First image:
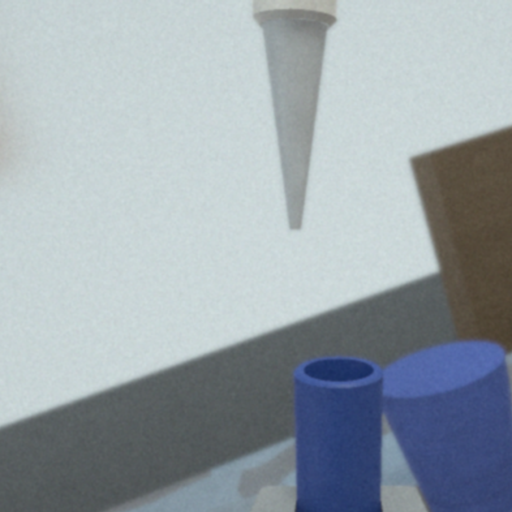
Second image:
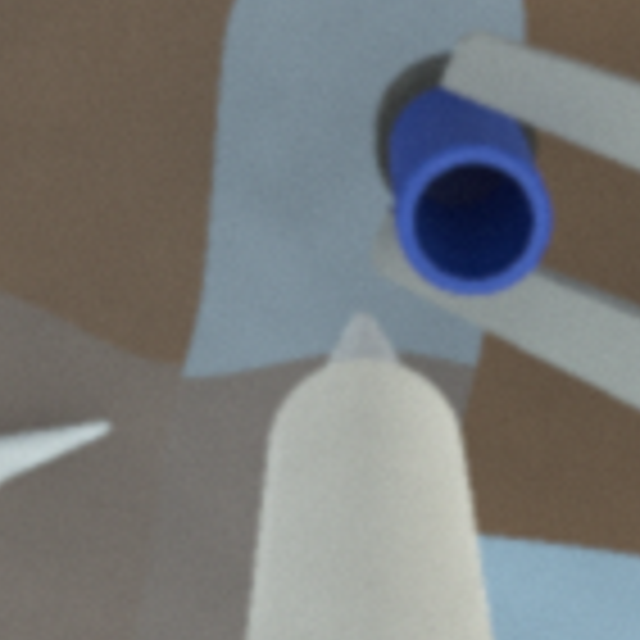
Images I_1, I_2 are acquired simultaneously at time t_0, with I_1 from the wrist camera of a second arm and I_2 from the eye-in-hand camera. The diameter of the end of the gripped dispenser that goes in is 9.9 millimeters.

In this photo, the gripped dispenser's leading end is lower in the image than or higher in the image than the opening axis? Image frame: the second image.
Lower
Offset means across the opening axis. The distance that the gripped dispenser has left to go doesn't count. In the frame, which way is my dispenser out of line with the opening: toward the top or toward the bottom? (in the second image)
bottom
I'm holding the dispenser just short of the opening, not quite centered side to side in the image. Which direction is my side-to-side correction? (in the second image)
Rightward.
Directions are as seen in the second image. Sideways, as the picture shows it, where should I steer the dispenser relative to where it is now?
Further right
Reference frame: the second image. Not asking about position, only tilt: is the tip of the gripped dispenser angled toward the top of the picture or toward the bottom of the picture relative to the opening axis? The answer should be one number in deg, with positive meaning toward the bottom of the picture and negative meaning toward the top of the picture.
1
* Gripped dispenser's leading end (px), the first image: (295, 229)
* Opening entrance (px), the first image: (338, 369)
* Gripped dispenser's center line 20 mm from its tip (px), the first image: (294, 98)
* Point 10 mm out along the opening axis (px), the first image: (338, 307)
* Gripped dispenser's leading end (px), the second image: (362, 325)
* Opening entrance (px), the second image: (473, 221)
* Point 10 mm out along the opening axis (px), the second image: (480, 249)
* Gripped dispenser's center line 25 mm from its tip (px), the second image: (364, 422)
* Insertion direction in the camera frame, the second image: [0.01, -0.15, 0.99]
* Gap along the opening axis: 21.1 mm
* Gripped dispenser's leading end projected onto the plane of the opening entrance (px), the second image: (361, 258)
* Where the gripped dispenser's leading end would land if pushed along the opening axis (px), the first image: (297, 354)
